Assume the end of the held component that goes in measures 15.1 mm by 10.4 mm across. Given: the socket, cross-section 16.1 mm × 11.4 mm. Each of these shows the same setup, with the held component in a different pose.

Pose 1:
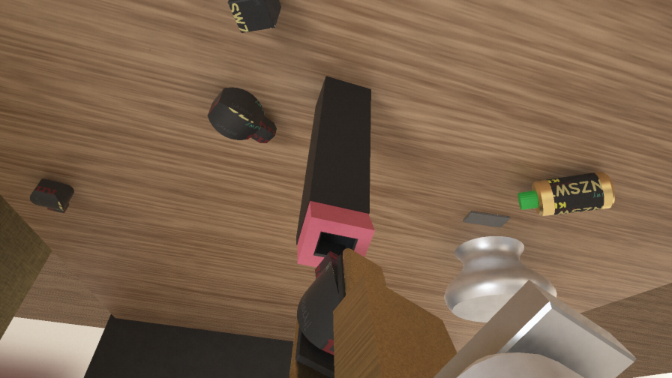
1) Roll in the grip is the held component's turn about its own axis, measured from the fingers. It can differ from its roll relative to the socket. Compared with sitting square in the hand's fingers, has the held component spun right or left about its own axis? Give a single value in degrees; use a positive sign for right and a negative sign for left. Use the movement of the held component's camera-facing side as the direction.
2.1
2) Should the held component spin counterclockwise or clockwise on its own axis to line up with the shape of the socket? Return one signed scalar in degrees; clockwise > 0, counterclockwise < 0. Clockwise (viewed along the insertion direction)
-20.2
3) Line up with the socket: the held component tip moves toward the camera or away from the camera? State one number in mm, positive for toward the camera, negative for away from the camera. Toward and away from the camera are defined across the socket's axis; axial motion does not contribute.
1.1
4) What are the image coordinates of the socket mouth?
[335, 247]

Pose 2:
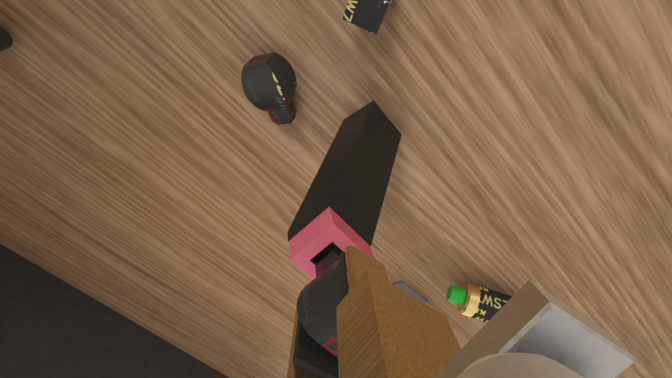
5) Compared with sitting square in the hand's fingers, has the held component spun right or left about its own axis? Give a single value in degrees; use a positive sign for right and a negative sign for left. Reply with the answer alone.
14.3
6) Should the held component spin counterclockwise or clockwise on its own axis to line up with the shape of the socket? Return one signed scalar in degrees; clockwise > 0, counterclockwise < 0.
0.0
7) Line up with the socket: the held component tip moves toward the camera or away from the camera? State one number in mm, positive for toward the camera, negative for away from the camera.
-0.1
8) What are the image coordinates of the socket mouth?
[334, 263]

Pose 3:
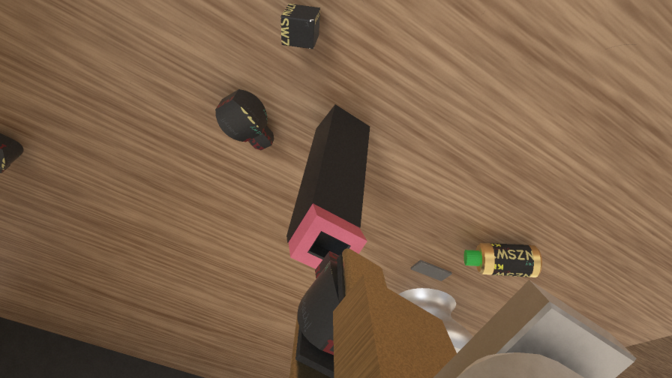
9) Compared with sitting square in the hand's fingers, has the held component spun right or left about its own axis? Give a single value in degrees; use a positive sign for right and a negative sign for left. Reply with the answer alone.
0.0
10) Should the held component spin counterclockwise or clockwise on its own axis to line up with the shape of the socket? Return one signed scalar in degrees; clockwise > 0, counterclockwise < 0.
-1.4
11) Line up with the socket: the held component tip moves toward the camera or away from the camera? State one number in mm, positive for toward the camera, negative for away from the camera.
-5.2
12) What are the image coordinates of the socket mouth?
[329, 249]
